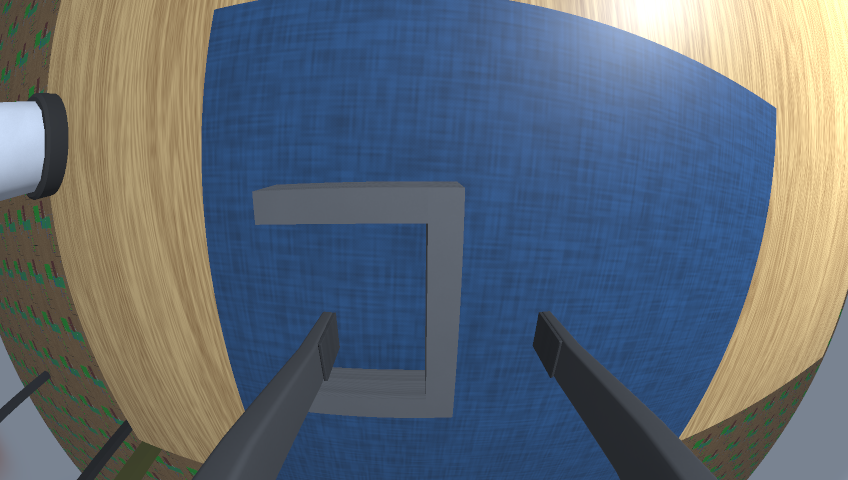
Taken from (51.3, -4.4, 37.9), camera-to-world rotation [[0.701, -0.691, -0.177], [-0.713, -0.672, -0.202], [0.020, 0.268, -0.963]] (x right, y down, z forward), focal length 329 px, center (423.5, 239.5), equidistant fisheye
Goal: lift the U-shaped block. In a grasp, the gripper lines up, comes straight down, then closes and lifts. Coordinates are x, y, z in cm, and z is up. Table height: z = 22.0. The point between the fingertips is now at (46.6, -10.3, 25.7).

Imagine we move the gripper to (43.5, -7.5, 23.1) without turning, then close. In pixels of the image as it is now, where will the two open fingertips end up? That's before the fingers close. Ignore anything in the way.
(275, 306) and (441, 311)

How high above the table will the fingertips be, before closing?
1.1 cm

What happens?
A finger hits the U-shaped block on the way in.

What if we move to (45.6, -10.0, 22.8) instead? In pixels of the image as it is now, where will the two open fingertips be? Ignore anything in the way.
(334, 309) and (501, 310)
